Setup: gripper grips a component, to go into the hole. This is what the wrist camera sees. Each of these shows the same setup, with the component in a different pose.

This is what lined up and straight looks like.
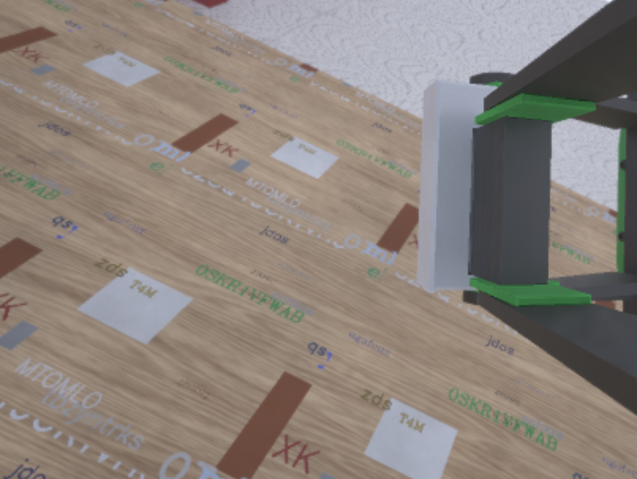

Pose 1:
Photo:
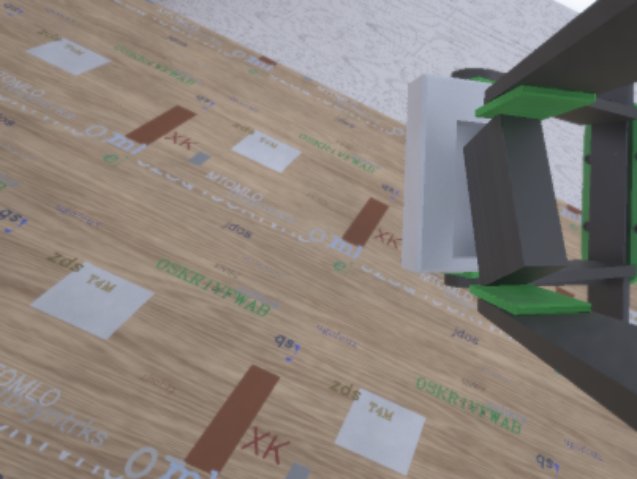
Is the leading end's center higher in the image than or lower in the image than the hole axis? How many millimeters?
8 mm lower
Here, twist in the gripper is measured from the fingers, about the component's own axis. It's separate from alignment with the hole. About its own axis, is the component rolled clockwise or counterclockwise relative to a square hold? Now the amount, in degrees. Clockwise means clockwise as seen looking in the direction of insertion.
1° clockwise
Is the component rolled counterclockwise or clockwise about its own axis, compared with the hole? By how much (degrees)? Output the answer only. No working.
0°
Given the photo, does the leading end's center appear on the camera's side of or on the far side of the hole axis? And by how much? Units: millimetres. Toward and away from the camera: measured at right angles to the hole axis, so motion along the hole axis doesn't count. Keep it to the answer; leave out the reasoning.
1 mm to the camera's side

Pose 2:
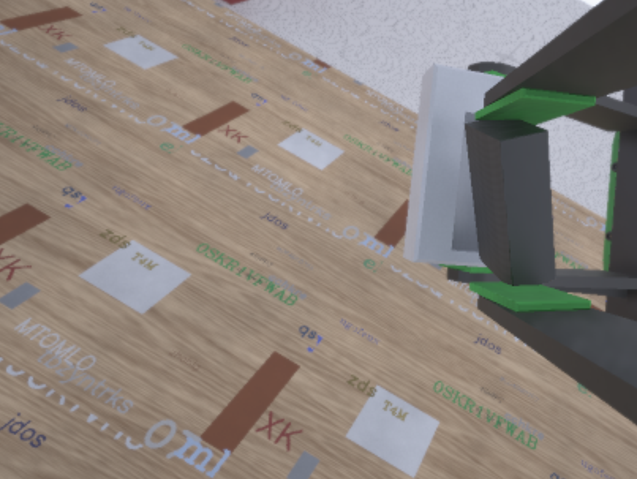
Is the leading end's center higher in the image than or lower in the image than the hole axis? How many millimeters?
2 mm lower
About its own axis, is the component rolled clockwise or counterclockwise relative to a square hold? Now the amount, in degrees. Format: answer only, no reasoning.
17° counterclockwise
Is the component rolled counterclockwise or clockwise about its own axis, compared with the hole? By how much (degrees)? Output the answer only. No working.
20° counterclockwise
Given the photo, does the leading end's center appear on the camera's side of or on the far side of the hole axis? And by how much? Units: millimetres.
0 mm

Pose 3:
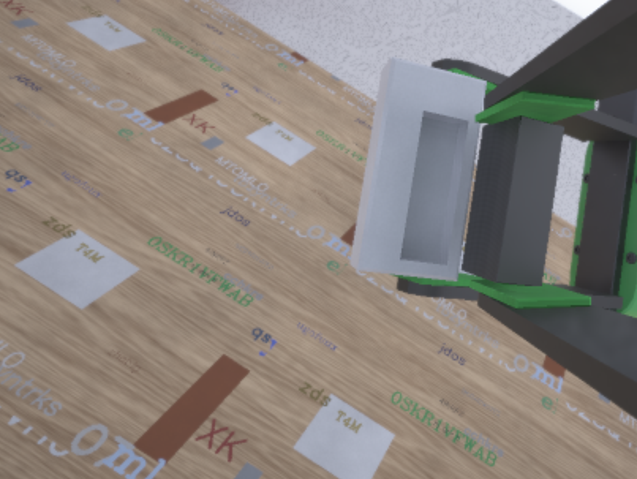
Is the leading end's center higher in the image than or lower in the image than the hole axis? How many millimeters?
4 mm lower
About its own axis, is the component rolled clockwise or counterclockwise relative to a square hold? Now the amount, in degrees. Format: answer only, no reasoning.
7° clockwise
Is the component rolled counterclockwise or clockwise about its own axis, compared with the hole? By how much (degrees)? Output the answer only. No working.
0°
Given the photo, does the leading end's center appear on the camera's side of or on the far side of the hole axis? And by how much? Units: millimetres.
17 mm to the far side

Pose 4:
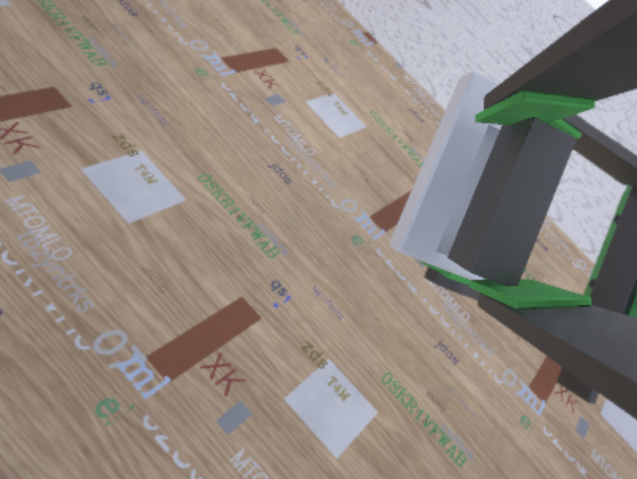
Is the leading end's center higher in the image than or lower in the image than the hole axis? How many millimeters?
0 mm
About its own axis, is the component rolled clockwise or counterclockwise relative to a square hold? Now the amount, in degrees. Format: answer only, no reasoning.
20° clockwise
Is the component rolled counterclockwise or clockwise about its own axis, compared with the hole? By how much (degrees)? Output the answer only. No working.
0°
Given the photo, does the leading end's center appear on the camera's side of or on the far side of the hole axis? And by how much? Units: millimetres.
0 mm

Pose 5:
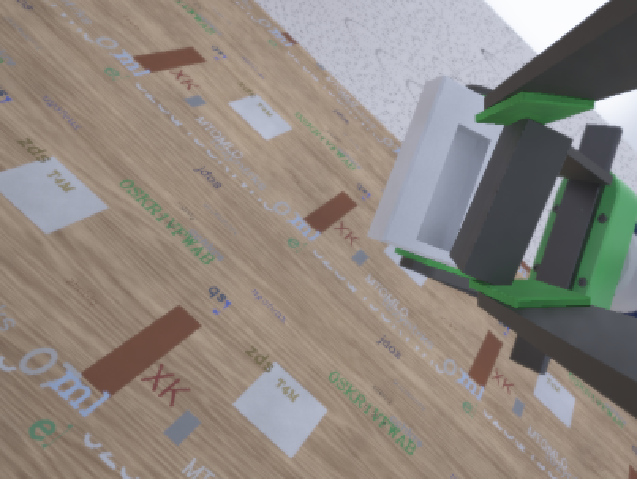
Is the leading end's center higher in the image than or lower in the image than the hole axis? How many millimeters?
2 mm lower
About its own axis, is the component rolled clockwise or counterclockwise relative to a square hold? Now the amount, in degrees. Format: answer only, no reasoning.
20° clockwise
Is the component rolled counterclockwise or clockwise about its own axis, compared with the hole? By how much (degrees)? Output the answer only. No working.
0°
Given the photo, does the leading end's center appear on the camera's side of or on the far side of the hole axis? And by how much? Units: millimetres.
1 mm to the camera's side

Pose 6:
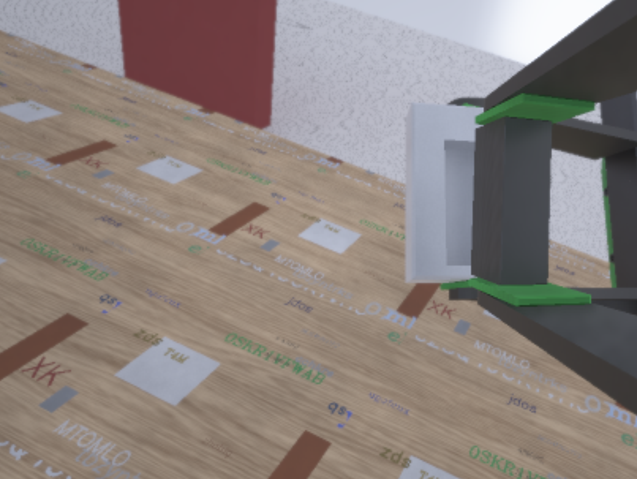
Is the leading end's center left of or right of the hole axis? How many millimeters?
3 mm right
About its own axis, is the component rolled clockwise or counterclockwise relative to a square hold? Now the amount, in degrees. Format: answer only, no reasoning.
0°
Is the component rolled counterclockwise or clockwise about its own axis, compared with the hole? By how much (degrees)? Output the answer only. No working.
0°
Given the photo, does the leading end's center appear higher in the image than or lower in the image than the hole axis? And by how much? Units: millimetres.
5 mm lower

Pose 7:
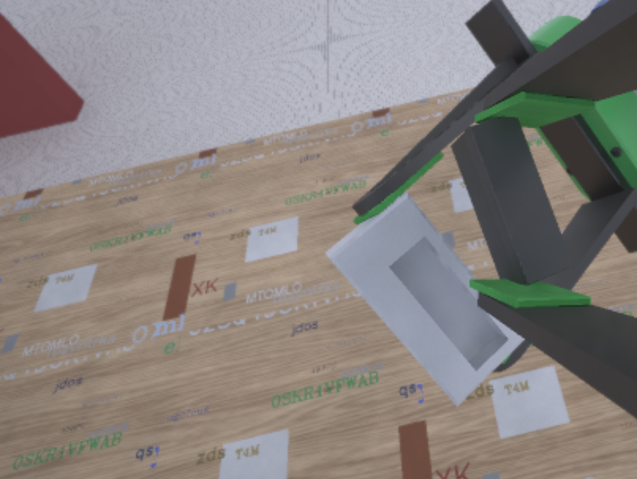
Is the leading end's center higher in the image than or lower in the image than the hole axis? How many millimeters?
33 mm higher
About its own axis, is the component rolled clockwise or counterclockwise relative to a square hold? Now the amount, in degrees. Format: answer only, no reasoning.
21° counterclockwise
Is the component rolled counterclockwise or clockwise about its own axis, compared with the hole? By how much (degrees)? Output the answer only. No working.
20° clockwise
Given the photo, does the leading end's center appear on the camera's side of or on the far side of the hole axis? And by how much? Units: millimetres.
2 mm to the far side
